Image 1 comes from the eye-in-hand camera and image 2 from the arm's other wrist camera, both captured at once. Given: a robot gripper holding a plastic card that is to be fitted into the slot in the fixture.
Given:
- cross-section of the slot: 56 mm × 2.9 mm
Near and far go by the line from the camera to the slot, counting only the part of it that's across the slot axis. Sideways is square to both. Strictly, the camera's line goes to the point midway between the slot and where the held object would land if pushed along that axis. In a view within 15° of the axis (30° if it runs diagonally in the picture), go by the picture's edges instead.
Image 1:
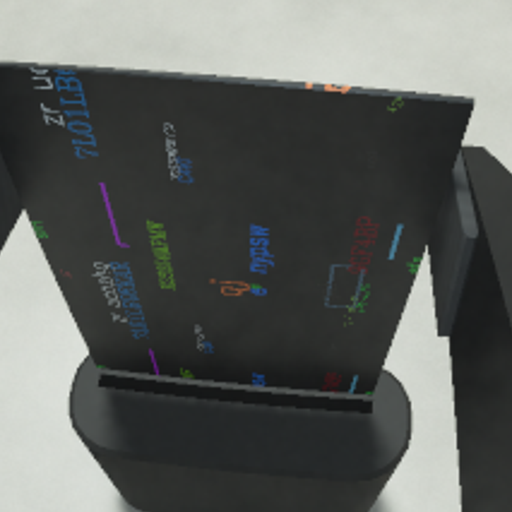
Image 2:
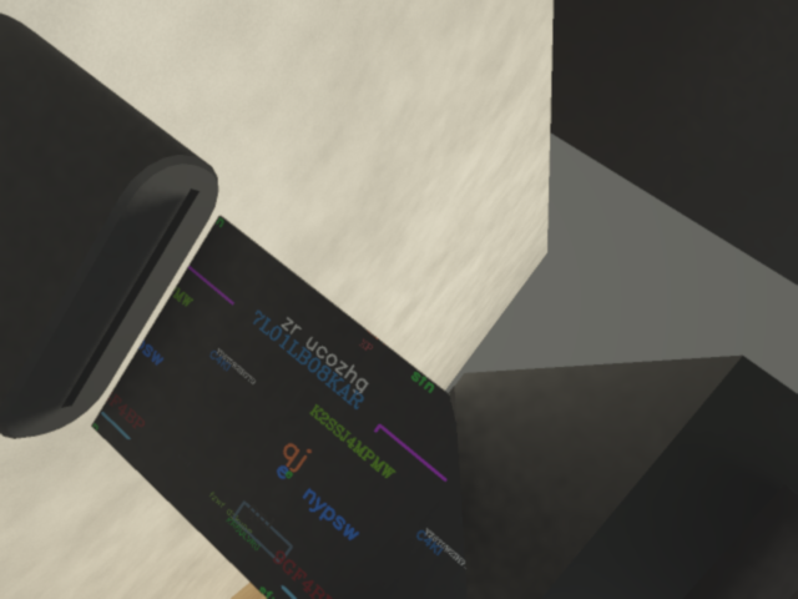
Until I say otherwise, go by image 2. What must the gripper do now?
It's lined up and straight, so push it straight in.
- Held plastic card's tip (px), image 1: (233, 381)
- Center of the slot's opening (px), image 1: (234, 395)
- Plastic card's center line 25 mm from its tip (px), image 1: (228, 328)
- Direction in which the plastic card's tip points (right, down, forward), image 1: [-0.04, 0.59, 0.81]
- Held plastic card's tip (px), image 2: (153, 323)
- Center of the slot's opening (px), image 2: (128, 302)
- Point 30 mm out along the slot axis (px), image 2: (229, 391)
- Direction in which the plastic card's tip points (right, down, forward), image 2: [-0.78, -0.59, 0.24]
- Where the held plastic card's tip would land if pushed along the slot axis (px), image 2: (129, 302)
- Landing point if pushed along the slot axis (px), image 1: (234, 394)
